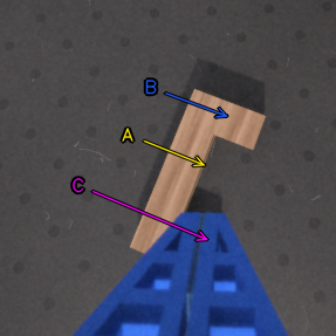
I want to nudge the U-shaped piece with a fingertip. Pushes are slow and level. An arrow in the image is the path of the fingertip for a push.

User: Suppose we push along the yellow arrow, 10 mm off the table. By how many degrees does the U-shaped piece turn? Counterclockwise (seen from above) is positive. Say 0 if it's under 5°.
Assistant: -19
